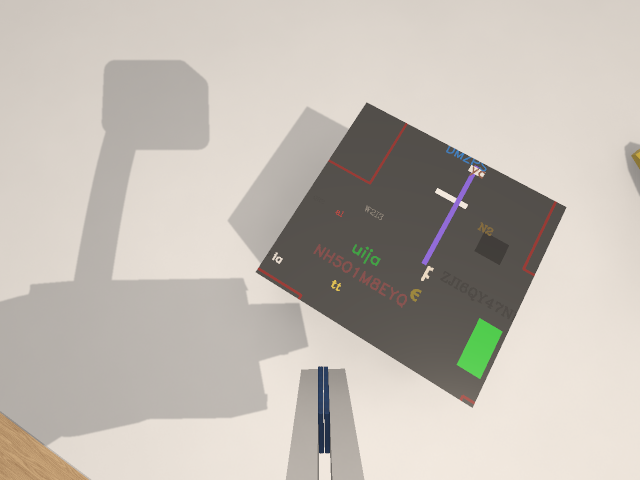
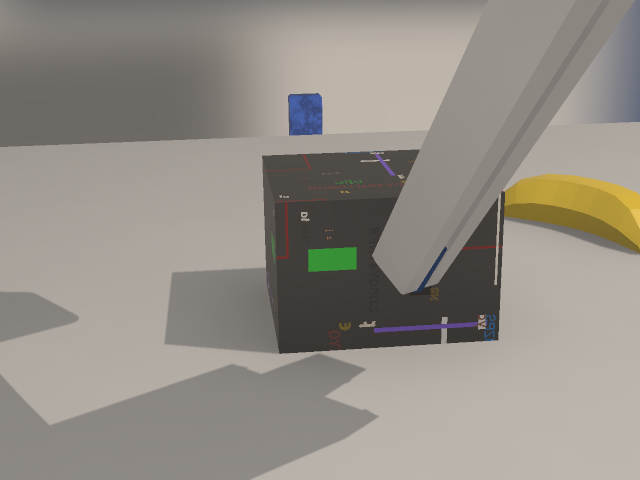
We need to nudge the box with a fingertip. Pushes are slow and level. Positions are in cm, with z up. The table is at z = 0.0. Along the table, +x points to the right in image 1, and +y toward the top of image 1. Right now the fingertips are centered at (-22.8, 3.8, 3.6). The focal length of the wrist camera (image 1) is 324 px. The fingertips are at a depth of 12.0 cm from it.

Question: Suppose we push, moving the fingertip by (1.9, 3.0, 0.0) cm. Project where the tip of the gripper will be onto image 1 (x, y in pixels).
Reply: (372, 300)

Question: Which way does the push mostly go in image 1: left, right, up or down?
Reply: up

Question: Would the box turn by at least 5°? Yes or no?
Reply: No

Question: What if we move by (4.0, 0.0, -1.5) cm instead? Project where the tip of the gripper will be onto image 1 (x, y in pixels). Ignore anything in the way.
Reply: (420, 376)

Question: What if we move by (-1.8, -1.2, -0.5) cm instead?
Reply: (276, 415)

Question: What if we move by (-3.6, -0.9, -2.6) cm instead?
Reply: (242, 394)

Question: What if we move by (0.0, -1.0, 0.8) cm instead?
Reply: (323, 421)

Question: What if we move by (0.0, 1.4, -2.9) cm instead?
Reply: (323, 339)

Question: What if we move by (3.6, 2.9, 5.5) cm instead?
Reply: (486, 297)

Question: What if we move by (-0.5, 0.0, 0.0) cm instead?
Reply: (308, 384)
